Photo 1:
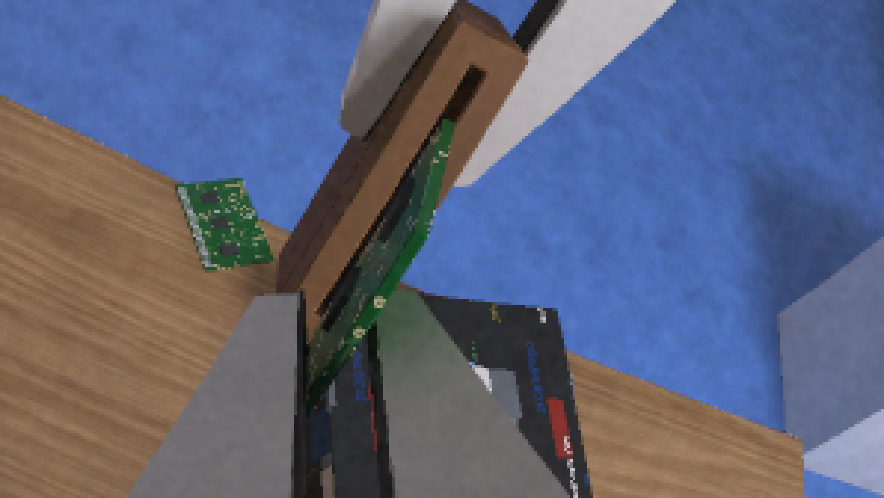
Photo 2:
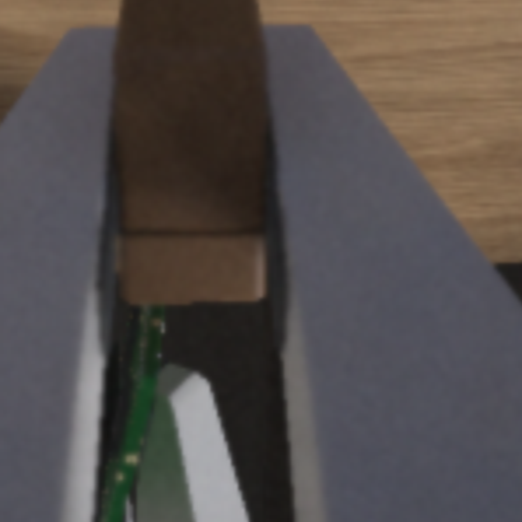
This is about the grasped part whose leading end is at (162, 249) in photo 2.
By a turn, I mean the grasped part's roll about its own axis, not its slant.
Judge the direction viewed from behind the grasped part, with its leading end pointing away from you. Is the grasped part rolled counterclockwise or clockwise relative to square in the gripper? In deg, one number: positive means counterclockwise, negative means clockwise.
-29.7
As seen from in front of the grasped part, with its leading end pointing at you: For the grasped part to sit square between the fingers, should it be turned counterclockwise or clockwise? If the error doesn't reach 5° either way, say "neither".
clockwise
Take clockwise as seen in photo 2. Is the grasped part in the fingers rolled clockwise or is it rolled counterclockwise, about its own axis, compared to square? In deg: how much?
counterclockwise, 29.7°
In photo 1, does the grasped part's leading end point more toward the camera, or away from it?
away
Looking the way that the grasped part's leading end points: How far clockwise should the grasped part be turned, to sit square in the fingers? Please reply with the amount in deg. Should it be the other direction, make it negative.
-29.7
